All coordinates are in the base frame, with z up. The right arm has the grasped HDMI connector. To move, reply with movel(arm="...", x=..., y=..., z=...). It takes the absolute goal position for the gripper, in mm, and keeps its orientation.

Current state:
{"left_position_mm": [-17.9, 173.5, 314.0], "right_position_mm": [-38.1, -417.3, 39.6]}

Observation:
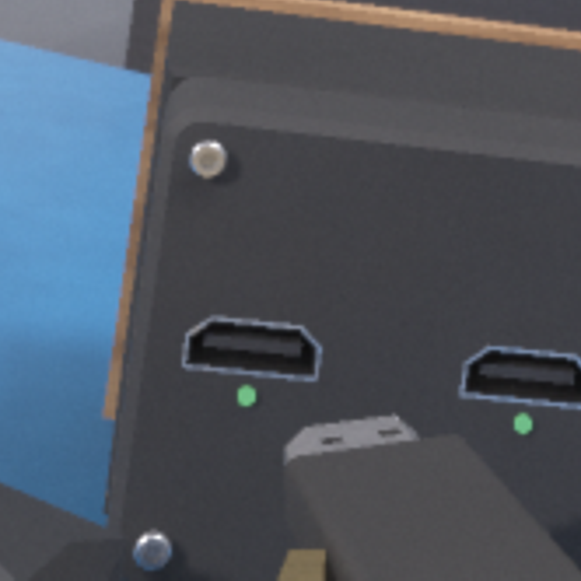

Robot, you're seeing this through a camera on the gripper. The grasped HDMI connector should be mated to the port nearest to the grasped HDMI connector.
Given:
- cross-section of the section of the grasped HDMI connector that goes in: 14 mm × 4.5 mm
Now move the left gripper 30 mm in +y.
movel(arm="left", x=-17.9, y=203.5, z=314.0)
